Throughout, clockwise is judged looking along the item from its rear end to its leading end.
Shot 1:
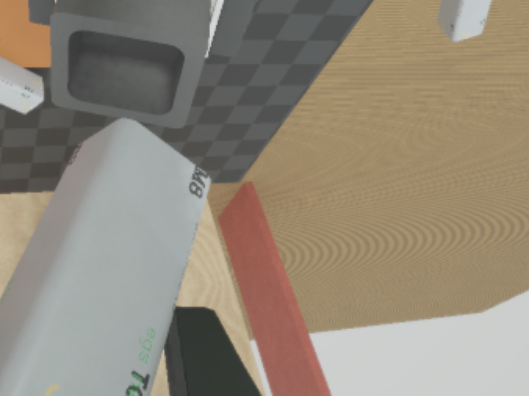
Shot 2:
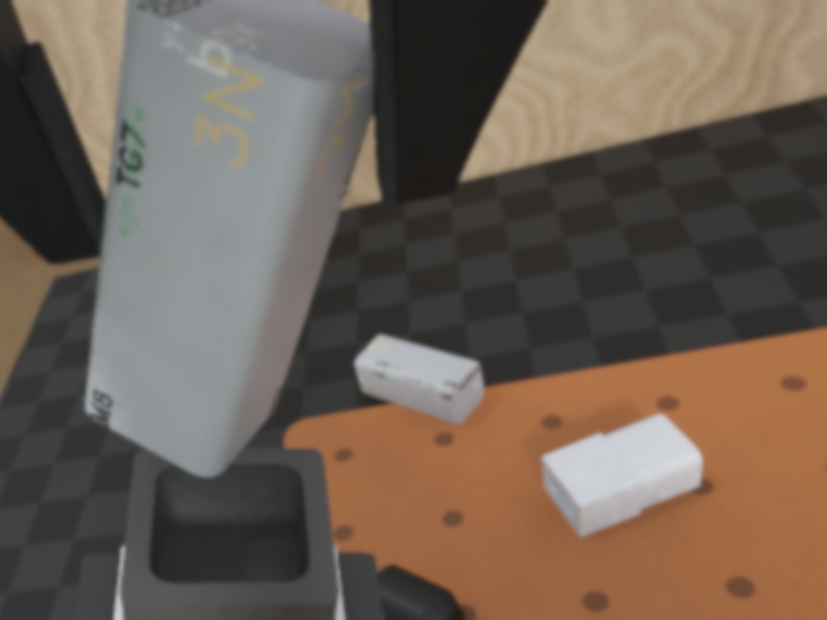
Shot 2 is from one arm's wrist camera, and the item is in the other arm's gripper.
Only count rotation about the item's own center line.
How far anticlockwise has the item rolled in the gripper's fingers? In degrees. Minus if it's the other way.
-29

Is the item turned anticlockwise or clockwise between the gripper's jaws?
Clockwise
